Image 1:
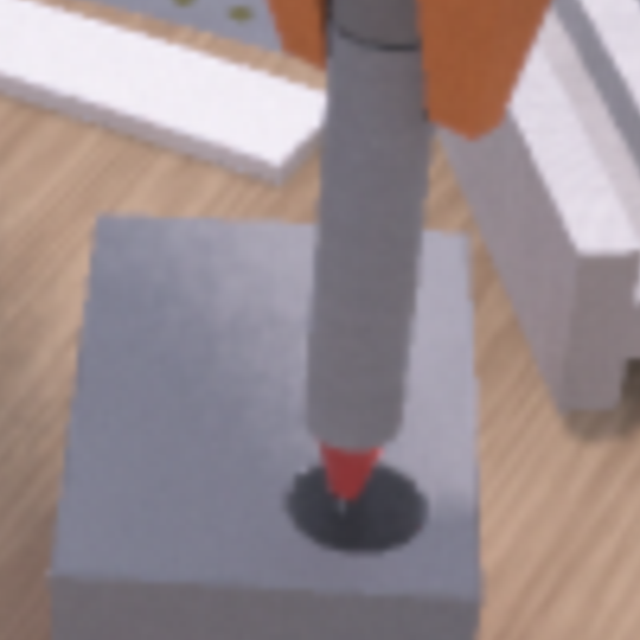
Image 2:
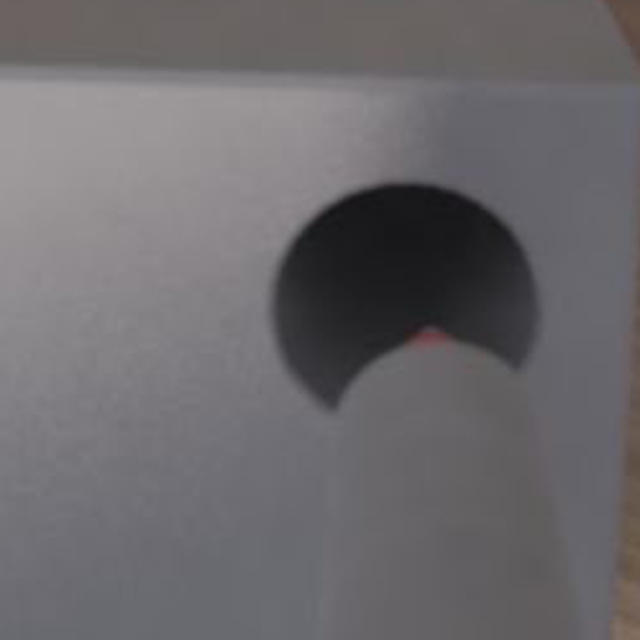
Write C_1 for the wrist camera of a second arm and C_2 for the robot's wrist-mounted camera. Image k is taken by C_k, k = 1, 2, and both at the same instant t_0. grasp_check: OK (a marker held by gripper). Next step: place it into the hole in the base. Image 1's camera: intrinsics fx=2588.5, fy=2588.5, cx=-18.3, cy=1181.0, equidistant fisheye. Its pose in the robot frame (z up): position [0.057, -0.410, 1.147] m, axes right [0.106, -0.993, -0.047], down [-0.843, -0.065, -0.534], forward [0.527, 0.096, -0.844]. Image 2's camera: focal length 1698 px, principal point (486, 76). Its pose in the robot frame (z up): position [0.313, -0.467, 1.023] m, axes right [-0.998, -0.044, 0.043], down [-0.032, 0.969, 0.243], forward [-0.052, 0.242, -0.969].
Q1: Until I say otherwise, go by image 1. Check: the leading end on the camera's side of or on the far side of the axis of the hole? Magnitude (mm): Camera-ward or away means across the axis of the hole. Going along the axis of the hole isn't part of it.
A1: Camera's side, 1.8 mm

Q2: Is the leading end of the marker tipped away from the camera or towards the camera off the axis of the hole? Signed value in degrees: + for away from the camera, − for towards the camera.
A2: 1

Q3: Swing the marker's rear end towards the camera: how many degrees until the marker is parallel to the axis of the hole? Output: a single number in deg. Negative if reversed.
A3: -1

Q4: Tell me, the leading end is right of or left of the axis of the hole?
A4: Left

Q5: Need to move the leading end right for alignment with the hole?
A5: Yes

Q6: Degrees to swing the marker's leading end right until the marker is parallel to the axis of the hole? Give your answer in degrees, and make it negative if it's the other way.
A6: 1

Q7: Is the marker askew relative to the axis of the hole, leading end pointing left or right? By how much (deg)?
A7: Left, 1 deg
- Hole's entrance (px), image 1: (356, 503)
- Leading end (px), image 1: (343, 511)
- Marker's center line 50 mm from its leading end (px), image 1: (371, 211)
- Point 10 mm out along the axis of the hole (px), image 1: (361, 447)
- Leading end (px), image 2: (430, 335)
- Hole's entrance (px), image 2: (406, 310)
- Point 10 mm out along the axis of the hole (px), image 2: (405, 369)
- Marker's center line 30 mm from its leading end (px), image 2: (445, 551)
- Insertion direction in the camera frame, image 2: [-0.04, -0.24, 0.97]
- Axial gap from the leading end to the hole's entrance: 0.2 mm
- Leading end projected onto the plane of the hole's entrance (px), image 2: (430, 334)
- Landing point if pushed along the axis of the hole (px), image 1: (343, 511)
